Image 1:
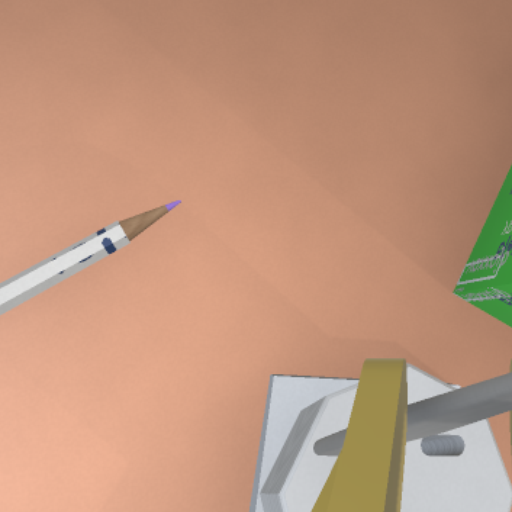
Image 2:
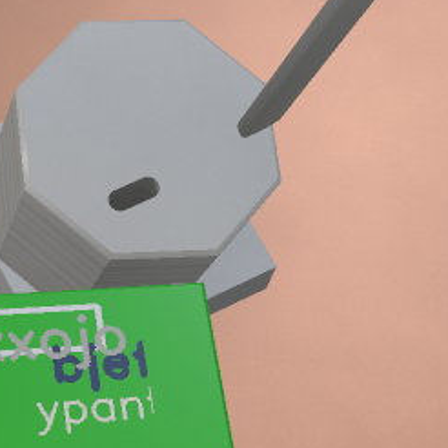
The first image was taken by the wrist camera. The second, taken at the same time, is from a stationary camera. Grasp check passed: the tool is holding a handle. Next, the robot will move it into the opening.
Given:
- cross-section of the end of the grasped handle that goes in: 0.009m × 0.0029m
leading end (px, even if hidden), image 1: (331,449)
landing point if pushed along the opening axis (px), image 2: (248,135)
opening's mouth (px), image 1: (442,445)
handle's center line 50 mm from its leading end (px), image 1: (404,425)
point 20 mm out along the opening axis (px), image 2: (161,148)
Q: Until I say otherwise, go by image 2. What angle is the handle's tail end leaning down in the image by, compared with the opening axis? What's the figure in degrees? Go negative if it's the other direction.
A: 1
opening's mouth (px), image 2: (134,193)
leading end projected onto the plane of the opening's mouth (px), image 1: (329,449)
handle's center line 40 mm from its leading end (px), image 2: (330,27)
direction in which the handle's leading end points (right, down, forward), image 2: [-0.08, 0.28, 0.96]
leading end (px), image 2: (252,129)
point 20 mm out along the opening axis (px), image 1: (476,439)
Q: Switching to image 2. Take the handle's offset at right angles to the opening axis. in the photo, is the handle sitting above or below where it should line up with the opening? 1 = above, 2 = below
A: 1
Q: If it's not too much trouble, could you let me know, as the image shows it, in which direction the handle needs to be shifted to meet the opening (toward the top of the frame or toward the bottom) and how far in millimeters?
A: Toward the bottom of the frame, 12 mm
